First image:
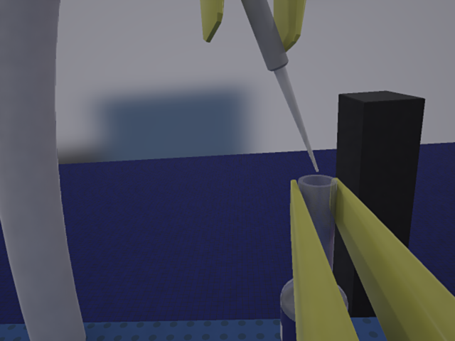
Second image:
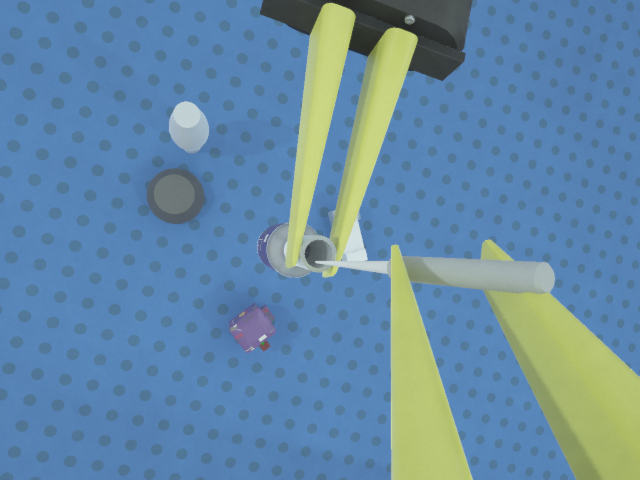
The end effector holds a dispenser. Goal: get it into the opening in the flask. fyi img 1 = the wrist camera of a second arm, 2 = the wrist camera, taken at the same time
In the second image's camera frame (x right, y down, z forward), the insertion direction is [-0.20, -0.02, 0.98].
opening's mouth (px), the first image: [317, 180]
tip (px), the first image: [317, 171]
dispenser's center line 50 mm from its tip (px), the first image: [278, 67]
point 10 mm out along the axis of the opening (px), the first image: [318, 159]
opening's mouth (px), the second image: [318, 253]
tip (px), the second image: [316, 262]
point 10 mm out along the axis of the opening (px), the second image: [323, 254]
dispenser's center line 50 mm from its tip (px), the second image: [394, 267]
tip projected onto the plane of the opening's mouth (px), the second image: [314, 261]
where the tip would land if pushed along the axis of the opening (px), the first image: [317, 177]
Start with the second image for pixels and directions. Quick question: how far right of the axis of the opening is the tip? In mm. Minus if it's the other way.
-2
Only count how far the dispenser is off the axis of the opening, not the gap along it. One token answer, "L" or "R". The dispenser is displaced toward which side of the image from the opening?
L
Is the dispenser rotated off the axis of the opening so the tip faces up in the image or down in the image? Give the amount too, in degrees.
0 degrees
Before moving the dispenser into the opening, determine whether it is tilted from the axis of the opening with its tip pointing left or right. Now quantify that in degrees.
left, 22 degrees
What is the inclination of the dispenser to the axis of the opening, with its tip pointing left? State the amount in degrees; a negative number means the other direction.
22
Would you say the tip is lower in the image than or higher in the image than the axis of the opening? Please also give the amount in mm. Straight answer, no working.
lower, 4 mm
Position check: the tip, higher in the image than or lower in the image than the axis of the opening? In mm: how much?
lower, 4 mm
